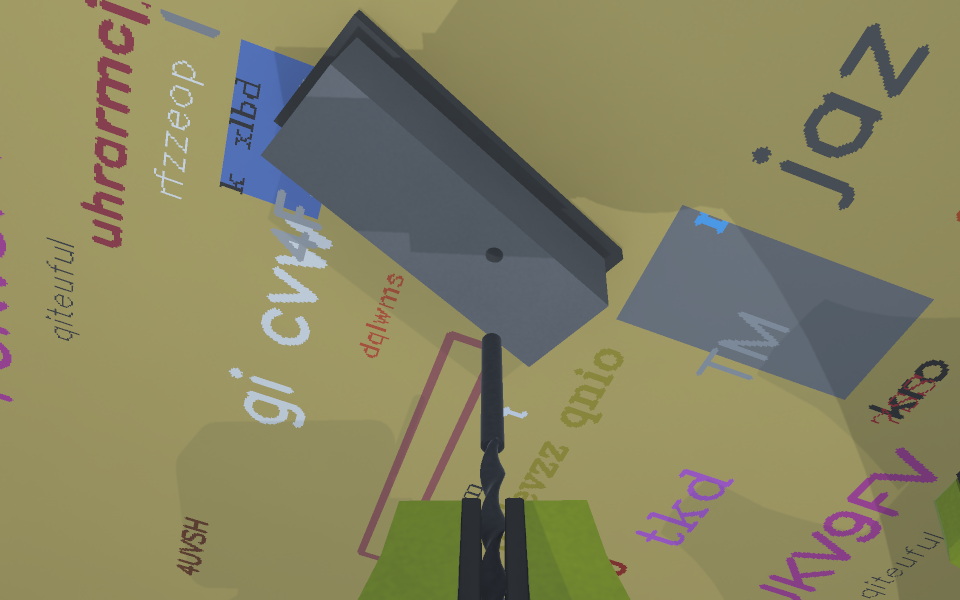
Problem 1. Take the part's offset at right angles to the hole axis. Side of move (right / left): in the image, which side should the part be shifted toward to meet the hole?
Left
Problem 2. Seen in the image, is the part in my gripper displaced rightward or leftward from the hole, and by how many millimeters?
Rightward, 1.8 mm
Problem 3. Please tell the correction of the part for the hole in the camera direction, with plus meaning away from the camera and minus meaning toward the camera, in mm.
+1.3 mm
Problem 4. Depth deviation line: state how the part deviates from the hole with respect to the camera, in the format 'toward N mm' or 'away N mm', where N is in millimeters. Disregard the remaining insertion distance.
toward 1.3 mm
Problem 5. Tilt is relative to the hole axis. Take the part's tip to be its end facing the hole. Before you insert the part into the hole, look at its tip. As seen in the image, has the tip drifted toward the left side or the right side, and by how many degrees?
The left side, 5 degrees
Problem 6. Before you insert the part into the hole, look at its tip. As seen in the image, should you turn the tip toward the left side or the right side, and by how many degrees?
The right side, 5 degrees
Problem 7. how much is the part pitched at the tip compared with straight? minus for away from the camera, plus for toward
-4°
